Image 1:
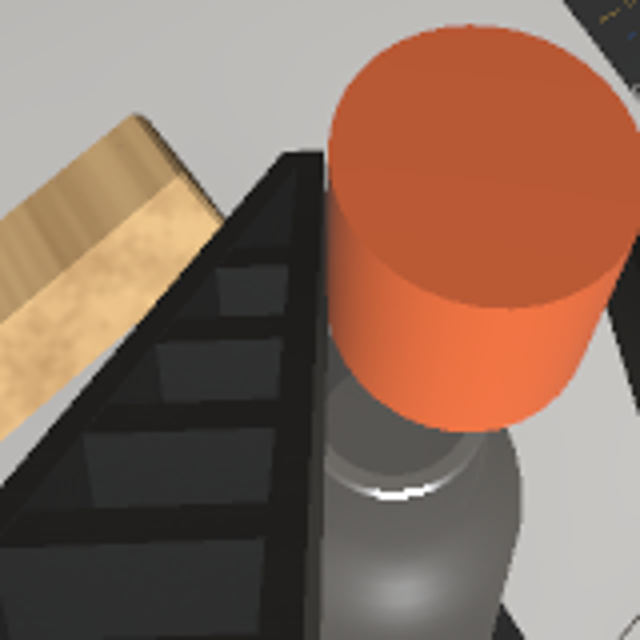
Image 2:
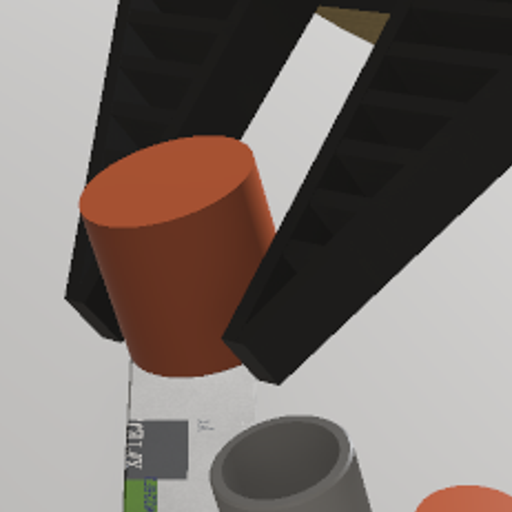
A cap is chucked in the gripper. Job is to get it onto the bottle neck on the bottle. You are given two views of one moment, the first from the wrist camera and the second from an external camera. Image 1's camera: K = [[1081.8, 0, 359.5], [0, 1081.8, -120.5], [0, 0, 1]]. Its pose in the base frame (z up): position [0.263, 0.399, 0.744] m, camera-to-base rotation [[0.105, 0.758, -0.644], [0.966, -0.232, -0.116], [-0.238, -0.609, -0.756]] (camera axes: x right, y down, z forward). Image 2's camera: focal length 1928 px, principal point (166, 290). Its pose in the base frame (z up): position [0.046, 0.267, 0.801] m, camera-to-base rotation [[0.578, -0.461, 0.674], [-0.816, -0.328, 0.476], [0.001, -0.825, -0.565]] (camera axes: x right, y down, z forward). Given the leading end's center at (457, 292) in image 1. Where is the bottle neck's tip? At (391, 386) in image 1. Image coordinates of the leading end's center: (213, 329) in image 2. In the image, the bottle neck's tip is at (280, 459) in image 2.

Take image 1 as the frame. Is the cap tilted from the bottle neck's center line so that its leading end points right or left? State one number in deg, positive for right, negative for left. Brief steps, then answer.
Leading end at (457, 292)
20 mm back along its center line: (481, 179)
If it were straight, that would be at (469, 171)
The difference has a component of 12.4 px right
At about 12.72 px/mm, that's 12.4 / 12.72 = 1.0 mm
Its tail end leans asin(1.0 / 20) = 3° that way, so its leading end points left
=> -3
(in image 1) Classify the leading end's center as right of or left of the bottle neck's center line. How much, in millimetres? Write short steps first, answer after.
Leading end at (457, 292), bottle neck at (391, 386)
Gap along the axis ≈ 21.5 mm
Pushed straight on, it lands at (447, 390)
Its miss has a component of 56.0 px right
Scale that way ≈ 9.52 px/mm
Offset = 56.0 / 9.52 = 5.9 mm
=> Right, 5.9 mm
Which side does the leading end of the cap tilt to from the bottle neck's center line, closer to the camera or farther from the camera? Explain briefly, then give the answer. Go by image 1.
If it were straight, the cap would be seen about 27° from end-on
It's seen about 26° from end-on
Its tail end leans 27 - 26 = 1° closer to the camera, so its leading end points farther from the camera
=> Farther
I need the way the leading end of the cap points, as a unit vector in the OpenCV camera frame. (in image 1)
[-0.03, 0.71, 0.70]
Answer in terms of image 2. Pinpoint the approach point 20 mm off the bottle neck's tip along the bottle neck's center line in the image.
(246, 348)
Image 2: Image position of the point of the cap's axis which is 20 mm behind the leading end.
(174, 205)
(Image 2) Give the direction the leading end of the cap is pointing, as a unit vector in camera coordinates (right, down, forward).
[0.28, 0.84, 0.47]
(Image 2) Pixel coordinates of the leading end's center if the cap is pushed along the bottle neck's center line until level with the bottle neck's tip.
(250, 448)
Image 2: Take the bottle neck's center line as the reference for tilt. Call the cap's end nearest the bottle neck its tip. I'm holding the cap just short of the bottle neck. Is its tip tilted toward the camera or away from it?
Toward the camera.
